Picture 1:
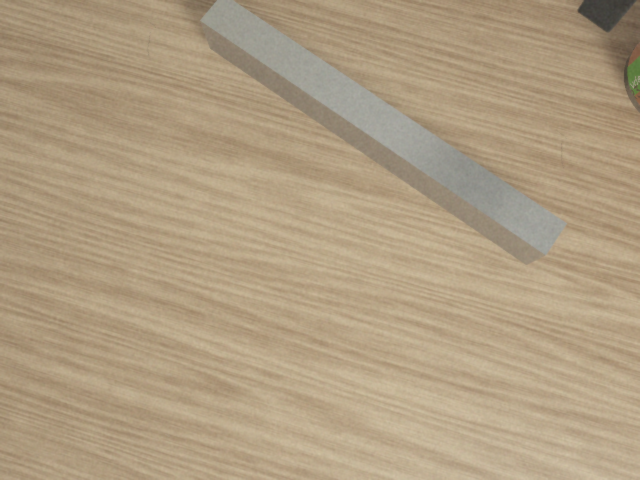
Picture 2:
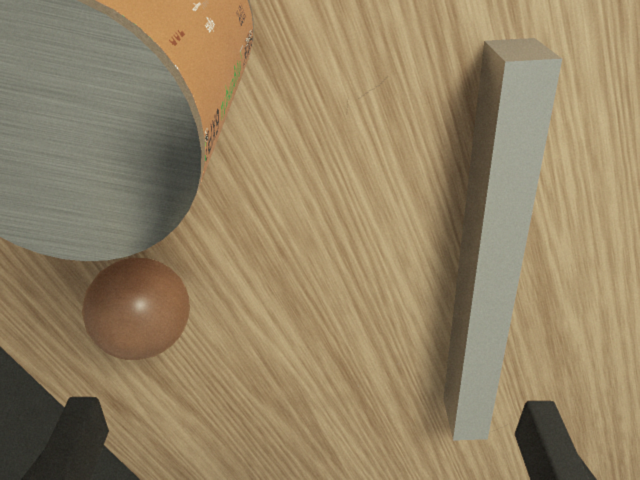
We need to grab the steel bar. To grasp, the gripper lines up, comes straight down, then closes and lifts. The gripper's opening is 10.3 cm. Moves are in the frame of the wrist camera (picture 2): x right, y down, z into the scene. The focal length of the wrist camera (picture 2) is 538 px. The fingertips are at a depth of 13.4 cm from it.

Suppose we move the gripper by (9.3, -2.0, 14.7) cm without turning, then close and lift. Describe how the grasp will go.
It's held firmly, and lifts cleanly.

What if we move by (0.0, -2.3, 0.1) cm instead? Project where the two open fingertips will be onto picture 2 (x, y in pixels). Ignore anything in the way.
(105, 319) and (517, 323)

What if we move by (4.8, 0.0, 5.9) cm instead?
(303, 360) and (590, 363)
